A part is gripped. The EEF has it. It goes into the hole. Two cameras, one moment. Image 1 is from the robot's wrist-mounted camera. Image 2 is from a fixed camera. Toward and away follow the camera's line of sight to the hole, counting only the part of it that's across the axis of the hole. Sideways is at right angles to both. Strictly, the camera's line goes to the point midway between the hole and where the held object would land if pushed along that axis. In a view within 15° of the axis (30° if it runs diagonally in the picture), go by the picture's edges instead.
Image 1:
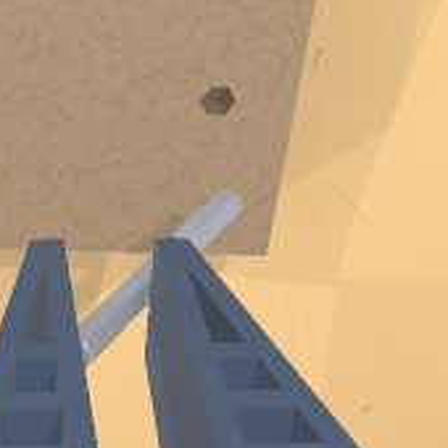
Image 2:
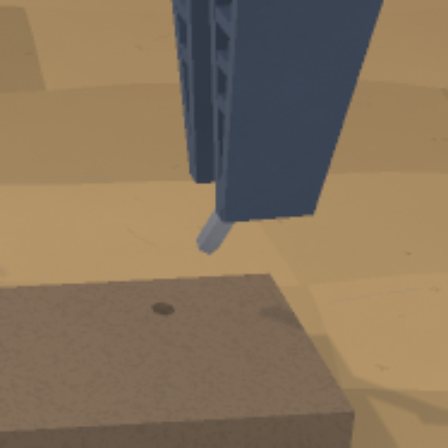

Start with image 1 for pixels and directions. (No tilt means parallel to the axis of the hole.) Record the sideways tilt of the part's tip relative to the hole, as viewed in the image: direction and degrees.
Right, 32°

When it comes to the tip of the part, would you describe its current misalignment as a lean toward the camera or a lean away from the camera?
Away

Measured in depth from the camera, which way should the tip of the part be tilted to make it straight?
Toward the camera

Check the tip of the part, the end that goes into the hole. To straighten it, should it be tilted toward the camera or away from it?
Toward the camera

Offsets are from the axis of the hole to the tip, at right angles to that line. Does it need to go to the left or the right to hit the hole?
right

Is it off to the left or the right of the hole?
left

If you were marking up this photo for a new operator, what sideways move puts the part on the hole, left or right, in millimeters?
Right, 2.7 mm

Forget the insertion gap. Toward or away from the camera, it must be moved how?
Toward the camera

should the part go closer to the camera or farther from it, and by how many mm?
closer to the camera, 6.5 mm

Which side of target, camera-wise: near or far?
Far.
